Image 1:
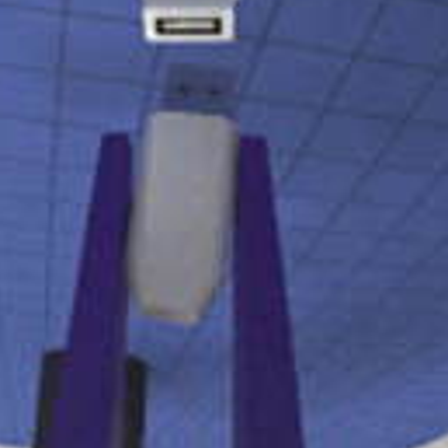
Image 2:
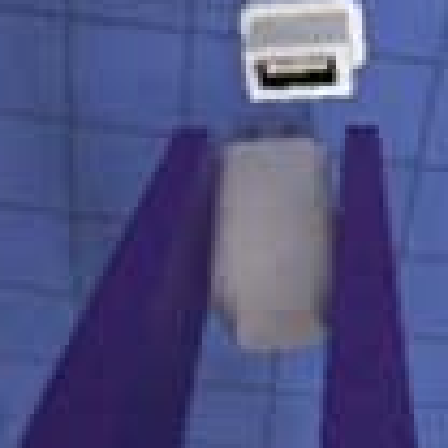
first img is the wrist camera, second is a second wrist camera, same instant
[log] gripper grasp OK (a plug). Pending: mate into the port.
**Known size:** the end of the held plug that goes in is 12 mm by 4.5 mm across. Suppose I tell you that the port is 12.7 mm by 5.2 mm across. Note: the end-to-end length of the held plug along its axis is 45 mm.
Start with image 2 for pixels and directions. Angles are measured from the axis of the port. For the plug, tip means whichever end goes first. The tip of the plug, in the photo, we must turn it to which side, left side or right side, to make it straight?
right

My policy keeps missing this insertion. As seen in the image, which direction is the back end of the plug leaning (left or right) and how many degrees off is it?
Right, 5 degrees

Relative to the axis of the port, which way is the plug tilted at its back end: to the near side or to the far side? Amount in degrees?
Near side, 2°

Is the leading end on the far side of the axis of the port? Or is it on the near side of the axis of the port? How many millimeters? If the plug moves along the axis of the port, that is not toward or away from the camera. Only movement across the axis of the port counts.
Far side, 2 mm

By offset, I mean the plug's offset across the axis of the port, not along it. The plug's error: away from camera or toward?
Away from the camera.
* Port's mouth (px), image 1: [188, 26]
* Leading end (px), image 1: [202, 72]
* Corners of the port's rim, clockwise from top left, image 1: [153, 16], [221, 16], [222, 35], [155, 35]
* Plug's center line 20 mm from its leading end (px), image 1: [188, 170]
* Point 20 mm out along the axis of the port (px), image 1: [184, 113]
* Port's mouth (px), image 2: [297, 74]
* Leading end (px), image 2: [273, 124]
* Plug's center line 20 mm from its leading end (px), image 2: [275, 201]
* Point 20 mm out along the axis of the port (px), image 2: [288, 142]
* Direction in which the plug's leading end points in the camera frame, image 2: [-0.13, -0.49, 0.86]
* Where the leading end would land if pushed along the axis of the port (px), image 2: [280, 84]
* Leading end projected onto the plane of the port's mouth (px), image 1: [203, 20]

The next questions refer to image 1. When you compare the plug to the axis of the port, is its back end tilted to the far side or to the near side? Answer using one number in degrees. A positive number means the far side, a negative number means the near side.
+1

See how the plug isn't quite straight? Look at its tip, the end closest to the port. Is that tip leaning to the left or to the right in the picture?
Right
